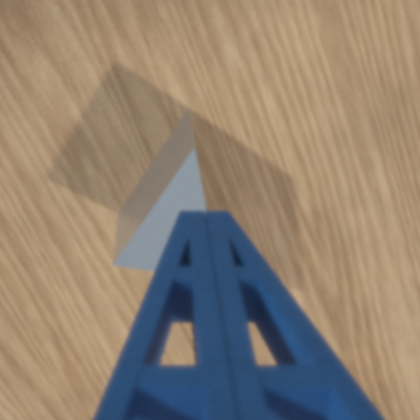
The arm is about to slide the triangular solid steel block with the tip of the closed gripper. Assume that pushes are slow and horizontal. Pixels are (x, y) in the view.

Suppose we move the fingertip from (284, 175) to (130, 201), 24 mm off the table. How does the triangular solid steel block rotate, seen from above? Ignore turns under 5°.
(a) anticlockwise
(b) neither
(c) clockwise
a
